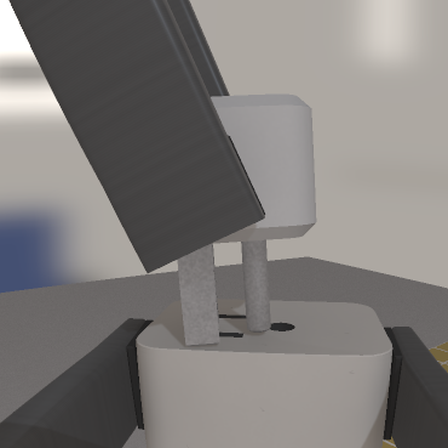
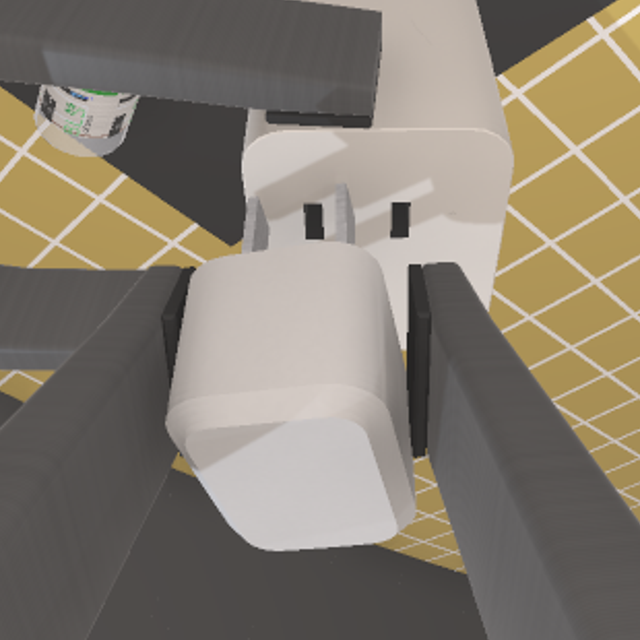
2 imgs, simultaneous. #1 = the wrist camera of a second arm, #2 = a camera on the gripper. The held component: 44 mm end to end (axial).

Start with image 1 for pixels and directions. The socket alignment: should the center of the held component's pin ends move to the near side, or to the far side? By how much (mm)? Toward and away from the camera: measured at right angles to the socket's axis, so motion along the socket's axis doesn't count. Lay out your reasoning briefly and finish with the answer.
Image 1: tip at (229, 332), socket at (253, 325)
Image 2: tip at (309, 230), socket at (357, 244)
Let g be the gap along the axis, d the offset away from image 1's camera, and s the offset to the right in image 1
s ≈ -4.8 mm
In image 1 it looks -1.3 mm out along the axis: 0.95 g + 0.3 d + 0.01 s = -1.3
In image 2 it looks -7.0 mm across the axis (right is positive): 0.99 d + 0.12 s = -7.0
Solving: g = 0.7 mm, d = -6.5 mm
Answer: 6.5 mm to the far side

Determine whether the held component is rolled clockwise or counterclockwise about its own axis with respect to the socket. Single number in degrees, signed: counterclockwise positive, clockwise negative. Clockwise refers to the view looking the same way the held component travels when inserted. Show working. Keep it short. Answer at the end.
Across its tip, its midline runs from (188, 335) to (270, 328)
Matched to the socket, that would run from (189, 333) to (270, 330)
So it's rolled about 10° counterclockwise
Answer: +10

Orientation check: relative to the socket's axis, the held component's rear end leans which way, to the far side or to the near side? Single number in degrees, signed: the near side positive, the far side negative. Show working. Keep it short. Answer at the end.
If it were straight, the held component would be seen about 72° from end-on
It's seen about 73° from end-on
Its rear end leans 73 - 72 = 1° to the far side, so its tip points to the near side
Answer: -1

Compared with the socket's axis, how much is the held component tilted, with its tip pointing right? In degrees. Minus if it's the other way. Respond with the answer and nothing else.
+4
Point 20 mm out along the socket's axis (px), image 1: (253, 230)
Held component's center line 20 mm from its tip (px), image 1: (222, 230)
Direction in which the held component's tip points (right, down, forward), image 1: [0.04, 0.97, 0.23]
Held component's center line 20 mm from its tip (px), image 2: (305, 334)
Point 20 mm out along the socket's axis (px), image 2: (359, 352)
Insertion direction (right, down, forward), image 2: [0.00, -0.70, 0.71]
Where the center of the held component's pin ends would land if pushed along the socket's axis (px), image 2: (309, 227)
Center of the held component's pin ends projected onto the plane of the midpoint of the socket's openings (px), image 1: (229, 335)
